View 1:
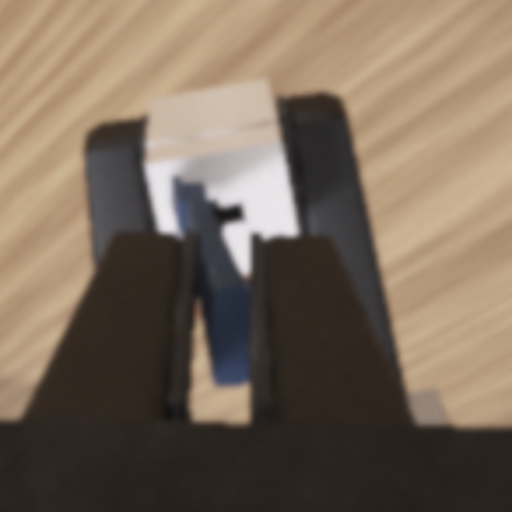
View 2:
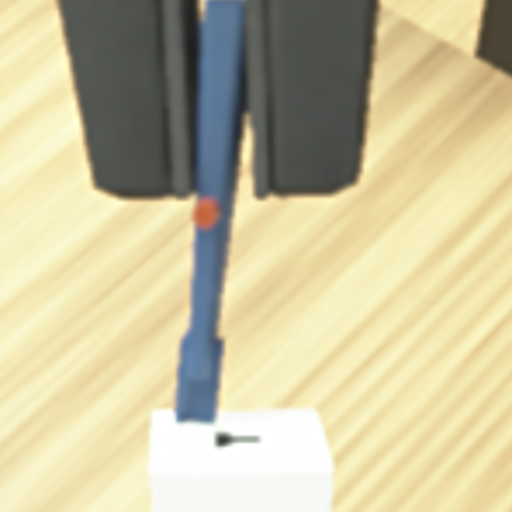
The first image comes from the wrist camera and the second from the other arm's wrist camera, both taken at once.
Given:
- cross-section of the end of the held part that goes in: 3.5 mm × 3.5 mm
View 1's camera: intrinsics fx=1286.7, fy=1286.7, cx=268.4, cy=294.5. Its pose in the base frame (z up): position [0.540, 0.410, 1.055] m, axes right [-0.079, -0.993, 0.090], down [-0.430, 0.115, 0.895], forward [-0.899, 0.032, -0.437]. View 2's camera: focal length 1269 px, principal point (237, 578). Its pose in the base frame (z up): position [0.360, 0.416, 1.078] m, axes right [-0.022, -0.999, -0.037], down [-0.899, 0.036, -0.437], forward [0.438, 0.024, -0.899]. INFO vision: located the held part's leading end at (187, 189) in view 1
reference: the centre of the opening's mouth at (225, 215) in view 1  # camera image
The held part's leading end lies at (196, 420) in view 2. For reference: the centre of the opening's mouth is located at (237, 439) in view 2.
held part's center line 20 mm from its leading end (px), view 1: (210, 267)
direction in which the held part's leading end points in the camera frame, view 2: [-0.10, 0.88, 0.46]
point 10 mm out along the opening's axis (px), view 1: (229, 253)

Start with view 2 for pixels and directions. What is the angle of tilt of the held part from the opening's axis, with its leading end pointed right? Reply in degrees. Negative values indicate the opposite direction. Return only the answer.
-6

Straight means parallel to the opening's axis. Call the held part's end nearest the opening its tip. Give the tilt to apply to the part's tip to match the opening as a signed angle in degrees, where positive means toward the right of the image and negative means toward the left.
+6°

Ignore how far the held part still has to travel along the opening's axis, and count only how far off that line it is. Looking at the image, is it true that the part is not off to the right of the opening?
Yes
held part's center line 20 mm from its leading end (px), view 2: (217, 187)

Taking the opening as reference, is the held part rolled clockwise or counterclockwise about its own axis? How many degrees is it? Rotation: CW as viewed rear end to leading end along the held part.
Can't tell exactly from this view: somewhere between 36° clockwise and 8° clockwise. I'd look again from closer, or from another side.
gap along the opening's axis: 0.3 mm
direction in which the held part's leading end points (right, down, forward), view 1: [-0.17, -0.44, 0.88]
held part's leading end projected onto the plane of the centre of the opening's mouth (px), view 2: (196, 424)
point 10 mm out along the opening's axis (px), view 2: (238, 324)

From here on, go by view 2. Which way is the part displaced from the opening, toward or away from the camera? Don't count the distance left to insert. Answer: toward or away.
away

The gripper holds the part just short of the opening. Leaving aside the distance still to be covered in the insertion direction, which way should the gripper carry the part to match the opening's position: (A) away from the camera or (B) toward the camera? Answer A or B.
B
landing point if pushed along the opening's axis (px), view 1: (187, 188)

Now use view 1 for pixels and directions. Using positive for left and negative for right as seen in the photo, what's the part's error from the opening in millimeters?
+4.0 mm

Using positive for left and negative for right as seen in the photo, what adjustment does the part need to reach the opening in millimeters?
-4.0 mm
